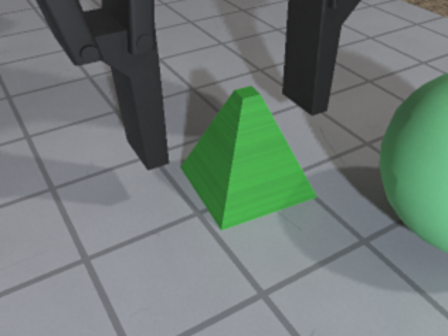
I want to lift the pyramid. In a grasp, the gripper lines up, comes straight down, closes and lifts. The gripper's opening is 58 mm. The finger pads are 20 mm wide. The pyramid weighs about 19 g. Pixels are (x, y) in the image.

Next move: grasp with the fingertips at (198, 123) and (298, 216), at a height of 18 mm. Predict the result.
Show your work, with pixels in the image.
Way in: clear.
The fingers overlap it by 19 mm from their tips.
Width at the pads: 21 mm
Once gripped, the pads press on it about 20° from head-on.
Weight: about 19 g
Center of mass: (246, 157), 5 mm horizontally from the middle of where it's gripped
The pads can hold that.
Answer: It's held firmly, and lifts cleanly.
